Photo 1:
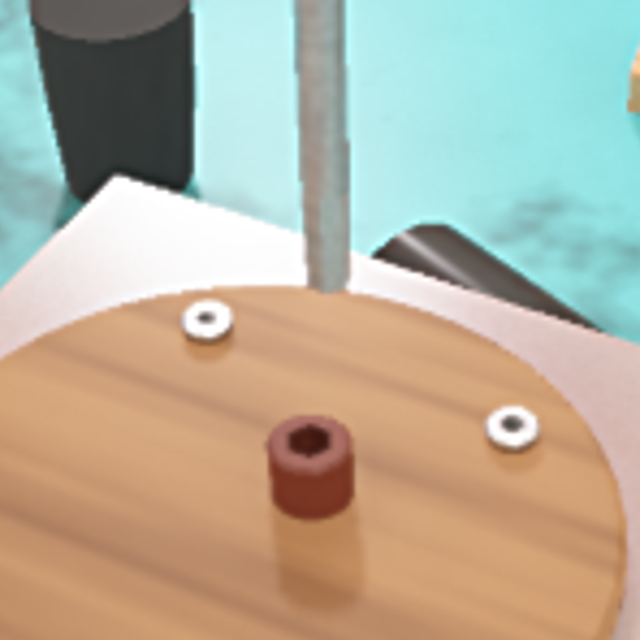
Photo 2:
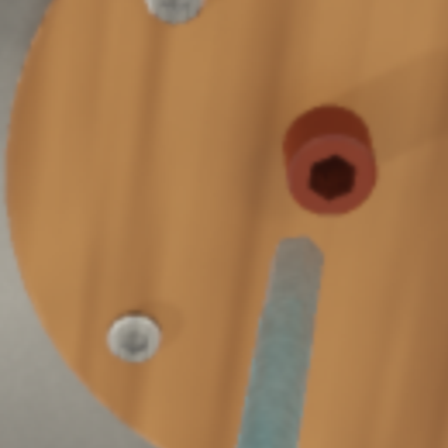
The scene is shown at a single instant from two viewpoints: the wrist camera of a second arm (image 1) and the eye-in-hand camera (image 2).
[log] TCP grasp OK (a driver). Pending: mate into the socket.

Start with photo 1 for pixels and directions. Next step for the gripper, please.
Tilt the driver's back end 8.6 deg closer to the camera, pivoting on its tip. Turn it 11.8 deg counterclockwise, as seen from its back end. Move the driver 0.26 cm left and 0.32 cm closer to the camera. Then push it straight in.
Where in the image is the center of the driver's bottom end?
(328, 283)
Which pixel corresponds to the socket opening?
(309, 440)
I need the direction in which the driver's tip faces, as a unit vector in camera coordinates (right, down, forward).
[0.05, 0.89, 0.45]
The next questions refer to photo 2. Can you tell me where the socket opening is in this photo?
(332, 177)
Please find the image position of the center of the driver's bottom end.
(298, 255)
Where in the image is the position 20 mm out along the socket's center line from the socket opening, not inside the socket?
(350, 289)
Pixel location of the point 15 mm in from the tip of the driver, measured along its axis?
(282, 355)
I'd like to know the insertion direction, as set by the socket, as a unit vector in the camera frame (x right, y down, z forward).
[0.01, -0.59, 0.81]
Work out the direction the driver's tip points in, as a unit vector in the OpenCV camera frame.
[0.16, -0.62, 0.77]
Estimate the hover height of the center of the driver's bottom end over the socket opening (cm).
1.60
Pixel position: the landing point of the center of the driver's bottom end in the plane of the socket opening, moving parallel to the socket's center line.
(287, 168)
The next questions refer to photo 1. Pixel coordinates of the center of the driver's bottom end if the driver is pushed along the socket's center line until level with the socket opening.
(336, 415)
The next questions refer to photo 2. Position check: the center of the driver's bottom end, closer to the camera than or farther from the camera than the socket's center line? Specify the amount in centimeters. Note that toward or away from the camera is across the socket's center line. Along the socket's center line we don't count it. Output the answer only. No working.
0.16 cm closer
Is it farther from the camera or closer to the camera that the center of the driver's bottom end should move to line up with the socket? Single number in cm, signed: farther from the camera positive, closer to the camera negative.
0.16
